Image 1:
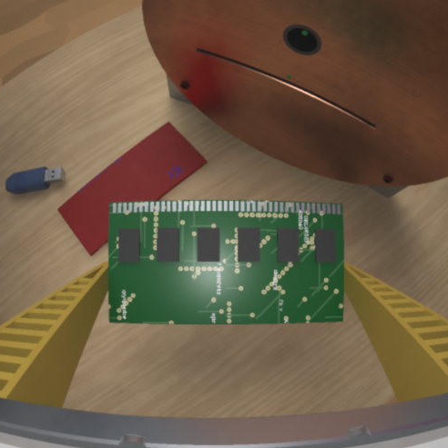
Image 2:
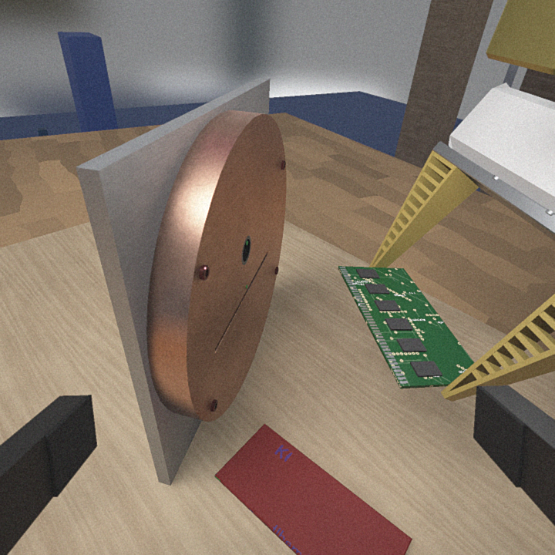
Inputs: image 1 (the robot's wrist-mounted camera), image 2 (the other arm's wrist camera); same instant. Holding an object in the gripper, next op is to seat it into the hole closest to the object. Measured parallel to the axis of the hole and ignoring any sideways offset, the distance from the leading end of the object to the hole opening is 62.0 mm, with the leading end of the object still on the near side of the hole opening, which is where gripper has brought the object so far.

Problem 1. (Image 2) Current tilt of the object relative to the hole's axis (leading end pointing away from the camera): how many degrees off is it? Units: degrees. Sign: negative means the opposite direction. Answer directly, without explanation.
-24

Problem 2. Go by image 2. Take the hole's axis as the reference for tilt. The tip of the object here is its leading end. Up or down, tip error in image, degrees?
Down 11°

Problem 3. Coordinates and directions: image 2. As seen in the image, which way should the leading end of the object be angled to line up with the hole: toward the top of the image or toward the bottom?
top

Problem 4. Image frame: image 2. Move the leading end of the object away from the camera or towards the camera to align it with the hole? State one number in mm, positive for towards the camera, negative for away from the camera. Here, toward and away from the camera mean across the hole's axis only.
-0.2

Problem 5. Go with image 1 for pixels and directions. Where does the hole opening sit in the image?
(286, 82)

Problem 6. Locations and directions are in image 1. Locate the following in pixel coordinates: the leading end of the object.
(227, 200)

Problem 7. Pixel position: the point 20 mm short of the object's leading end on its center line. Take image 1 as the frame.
(228, 256)

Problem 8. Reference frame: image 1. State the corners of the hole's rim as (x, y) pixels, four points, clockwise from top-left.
(198, 48), (373, 124), (371, 127), (198, 51)

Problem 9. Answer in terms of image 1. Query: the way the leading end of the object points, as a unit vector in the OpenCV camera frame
[0.00, -1.00, -0.01]

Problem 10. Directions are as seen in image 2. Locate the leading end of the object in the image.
(363, 316)

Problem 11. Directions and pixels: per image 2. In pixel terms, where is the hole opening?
(246, 293)

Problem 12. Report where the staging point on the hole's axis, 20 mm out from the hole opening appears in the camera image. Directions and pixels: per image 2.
(282, 300)

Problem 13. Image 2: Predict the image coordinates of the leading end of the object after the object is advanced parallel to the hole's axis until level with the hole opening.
(246, 292)

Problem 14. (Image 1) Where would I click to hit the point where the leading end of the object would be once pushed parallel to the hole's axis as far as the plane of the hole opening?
(286, 82)
